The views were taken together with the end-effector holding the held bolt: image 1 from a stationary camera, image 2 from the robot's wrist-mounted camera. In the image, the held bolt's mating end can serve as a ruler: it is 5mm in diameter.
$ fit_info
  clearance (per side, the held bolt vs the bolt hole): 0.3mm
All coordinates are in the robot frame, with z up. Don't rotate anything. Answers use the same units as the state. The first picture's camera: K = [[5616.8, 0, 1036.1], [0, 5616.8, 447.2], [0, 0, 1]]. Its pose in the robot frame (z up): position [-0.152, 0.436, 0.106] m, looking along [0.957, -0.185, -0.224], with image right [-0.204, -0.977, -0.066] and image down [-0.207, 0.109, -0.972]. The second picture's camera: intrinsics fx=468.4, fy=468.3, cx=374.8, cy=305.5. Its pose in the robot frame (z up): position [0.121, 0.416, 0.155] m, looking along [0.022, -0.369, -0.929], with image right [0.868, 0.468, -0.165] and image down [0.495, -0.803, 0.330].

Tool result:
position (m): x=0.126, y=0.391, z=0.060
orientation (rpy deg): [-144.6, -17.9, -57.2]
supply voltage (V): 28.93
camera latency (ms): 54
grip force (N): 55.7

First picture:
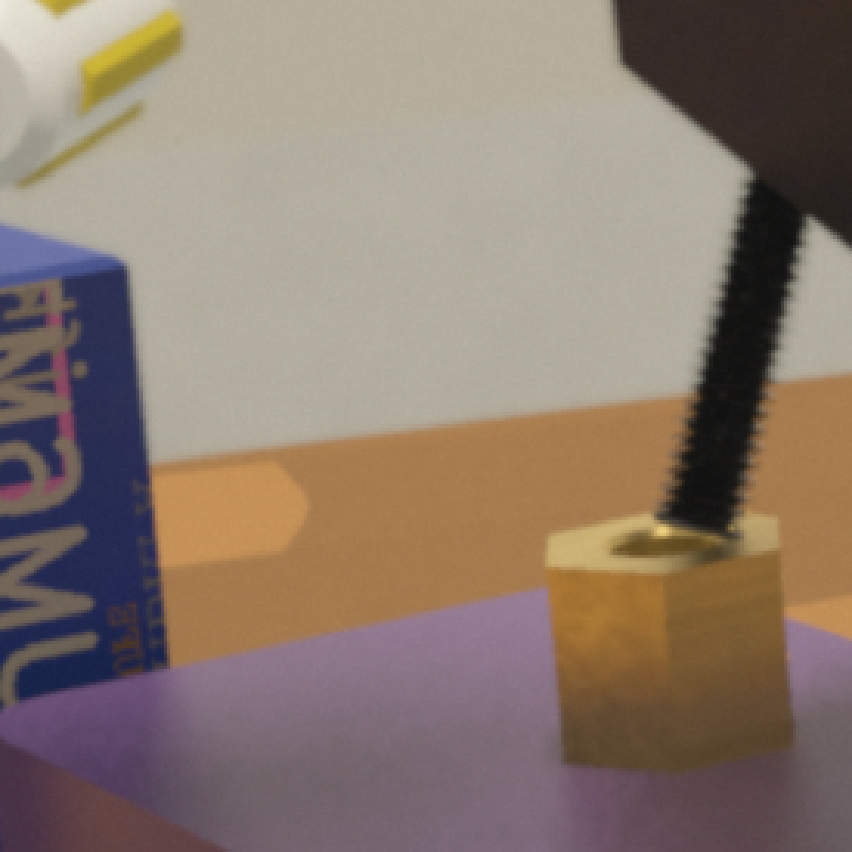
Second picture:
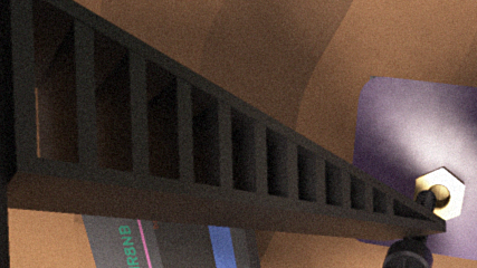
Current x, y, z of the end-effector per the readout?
x=0.126, y=0.391, z=0.060

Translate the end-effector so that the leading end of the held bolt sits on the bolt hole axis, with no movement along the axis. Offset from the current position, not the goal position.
x=0.002, y=0.001, z=0.000

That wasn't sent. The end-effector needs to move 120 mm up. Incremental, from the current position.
x=0.000, y=0.000, z=0.120
